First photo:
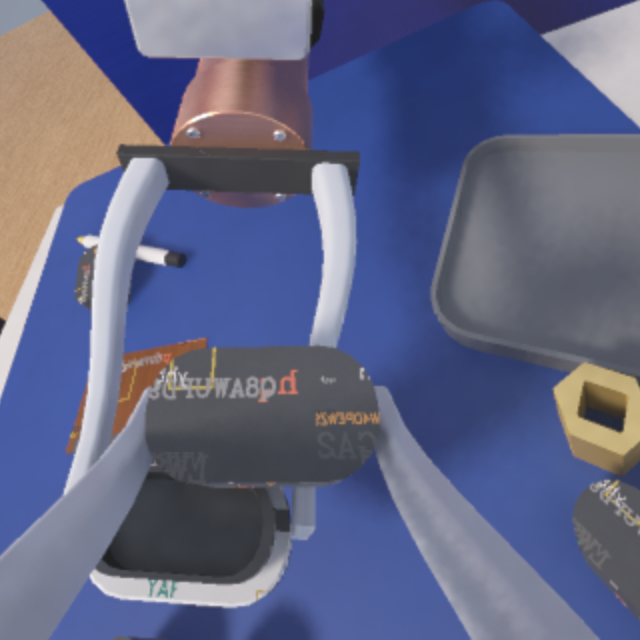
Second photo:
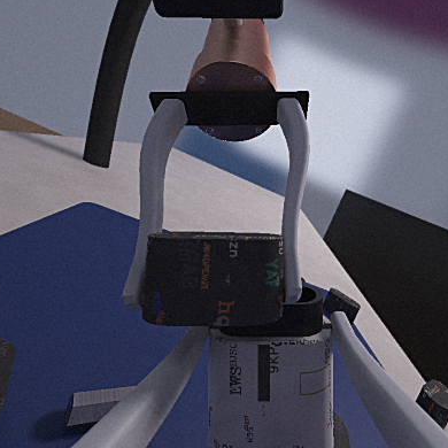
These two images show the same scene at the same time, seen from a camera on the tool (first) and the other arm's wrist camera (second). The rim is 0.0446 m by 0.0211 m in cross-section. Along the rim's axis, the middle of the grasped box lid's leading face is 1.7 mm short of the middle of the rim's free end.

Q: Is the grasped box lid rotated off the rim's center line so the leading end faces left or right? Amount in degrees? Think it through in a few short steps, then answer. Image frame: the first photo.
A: Leading end at [269, 426]
20 mm back along its center line: [263, 414]
If it were straight, that would be at [266, 405]
The difference has a component of 2.6 px left
At about 4.49 px/mm, that's 2.6 / 4.49 = 0.6 mm
Its tail end leans asin(0.6 / 20) = 2° that way, so its leading end points right
=> 2° right
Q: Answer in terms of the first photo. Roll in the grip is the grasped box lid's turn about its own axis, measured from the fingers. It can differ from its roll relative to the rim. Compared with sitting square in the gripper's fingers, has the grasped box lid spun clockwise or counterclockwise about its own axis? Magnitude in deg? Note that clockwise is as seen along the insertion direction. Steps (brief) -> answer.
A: Across its leading end, its midline runs from [174, 428] to [365, 425]
Square in the fingers, that would run from [174, 427] to [365, 425]
So it's rolled about 0°
=> 0°
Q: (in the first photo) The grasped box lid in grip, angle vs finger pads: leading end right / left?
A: Right
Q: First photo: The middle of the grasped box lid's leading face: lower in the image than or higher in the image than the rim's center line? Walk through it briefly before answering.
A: Leading end at [269, 426], rim at [178, 521]
Gap along the axis ≈ 1.7 mm
Pushed straight on, it lands at [269, 428]
Its miss has a component of 92.5 px up in the image
Scale that way ≈ 4.81 px/mm
Offset = 92.5 / 4.81 = 19.2 mm
=> Higher
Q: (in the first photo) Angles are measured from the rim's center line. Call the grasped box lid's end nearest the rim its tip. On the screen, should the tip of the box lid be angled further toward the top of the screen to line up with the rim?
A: No
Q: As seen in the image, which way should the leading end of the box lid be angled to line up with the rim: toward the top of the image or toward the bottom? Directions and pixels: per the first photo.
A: bottom
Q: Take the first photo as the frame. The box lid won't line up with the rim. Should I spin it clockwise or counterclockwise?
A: Spin it 3° clockwise.
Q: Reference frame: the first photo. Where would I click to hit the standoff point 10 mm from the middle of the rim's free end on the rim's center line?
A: [170, 517]
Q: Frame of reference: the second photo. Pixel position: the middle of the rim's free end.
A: [270, 293]
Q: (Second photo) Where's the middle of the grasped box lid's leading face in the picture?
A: [214, 311]
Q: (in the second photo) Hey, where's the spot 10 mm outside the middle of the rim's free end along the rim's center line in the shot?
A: [270, 270]
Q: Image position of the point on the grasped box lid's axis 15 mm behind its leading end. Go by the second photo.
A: [217, 268]
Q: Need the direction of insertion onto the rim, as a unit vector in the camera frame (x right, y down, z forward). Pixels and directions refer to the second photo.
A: [0.00, 1.00, -0.04]
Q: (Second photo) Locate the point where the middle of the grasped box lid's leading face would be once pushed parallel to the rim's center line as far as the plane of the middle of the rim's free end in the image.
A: [214, 316]
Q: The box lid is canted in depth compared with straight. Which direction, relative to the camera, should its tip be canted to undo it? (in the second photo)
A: Away from the camera
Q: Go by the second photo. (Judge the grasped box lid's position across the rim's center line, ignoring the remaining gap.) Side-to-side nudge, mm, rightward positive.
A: 21.9 mm
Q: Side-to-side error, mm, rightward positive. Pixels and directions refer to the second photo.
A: -21.9 mm
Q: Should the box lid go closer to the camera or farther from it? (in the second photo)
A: Farther
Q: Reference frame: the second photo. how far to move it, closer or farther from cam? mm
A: farther, 18.1 mm
